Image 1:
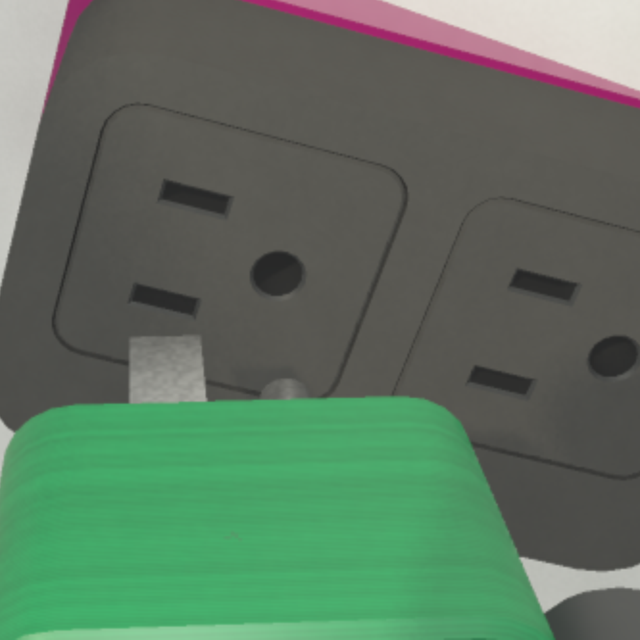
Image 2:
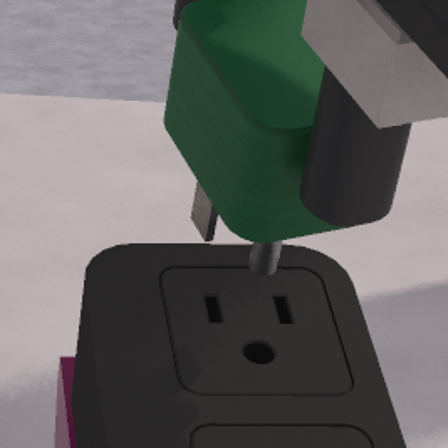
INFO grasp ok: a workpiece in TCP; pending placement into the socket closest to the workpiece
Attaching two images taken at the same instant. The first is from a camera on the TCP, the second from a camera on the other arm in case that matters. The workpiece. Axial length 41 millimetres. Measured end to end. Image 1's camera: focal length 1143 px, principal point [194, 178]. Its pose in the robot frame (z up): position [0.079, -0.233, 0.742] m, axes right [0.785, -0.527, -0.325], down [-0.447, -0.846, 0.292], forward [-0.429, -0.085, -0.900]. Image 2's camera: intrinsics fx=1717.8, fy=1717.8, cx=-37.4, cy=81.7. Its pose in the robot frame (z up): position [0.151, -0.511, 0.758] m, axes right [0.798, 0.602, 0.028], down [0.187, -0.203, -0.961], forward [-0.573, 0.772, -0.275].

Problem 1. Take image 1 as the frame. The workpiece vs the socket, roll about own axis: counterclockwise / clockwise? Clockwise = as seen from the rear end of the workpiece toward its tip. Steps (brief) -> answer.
Across its tip, its midline runs from [132, 400] to [308, 396]
Matched to the socket, that would run from [135, 380] to [304, 415]
So it's rolled about 15° counterclockwise
Final answer: counterclockwise
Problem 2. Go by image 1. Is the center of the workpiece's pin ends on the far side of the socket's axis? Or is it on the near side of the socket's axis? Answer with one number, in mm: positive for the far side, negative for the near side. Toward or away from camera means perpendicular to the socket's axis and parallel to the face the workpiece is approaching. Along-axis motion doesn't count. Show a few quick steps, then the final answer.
Image 1: tip at [221, 398], socket at [225, 263]
Image 2: tip at [247, 244], socket at [253, 328]
Let g be the gap along the axis, d the offset away from image 1's camera, and s the offset to the right in image 1
s ≈ -1.1 mm
In image 1 it looks 12.5 mm out along the axis: 0.46 g + 0.89 d + 0.01 s = 12.5
In image 2 it looks 13.8 mm out along the axis: 0.74 g - 0.39 d - 0.55 s = 13.8
Solving: g = 19.8 mm, d = 3.8 mm
Final answer: 3.8
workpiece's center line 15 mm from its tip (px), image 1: [233, 506]
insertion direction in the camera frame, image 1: [0.00, -0.40, 0.92]
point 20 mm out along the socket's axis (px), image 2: [269, 243]
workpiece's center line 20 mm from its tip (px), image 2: [266, 155]
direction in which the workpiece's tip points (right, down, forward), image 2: [-0.05, 0.79, 0.62]
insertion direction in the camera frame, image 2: [-0.04, 0.81, 0.58]
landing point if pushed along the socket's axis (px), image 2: [231, 328]
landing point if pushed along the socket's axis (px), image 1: [217, 293]
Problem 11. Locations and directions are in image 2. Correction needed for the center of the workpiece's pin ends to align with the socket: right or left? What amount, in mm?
3.6 mm right
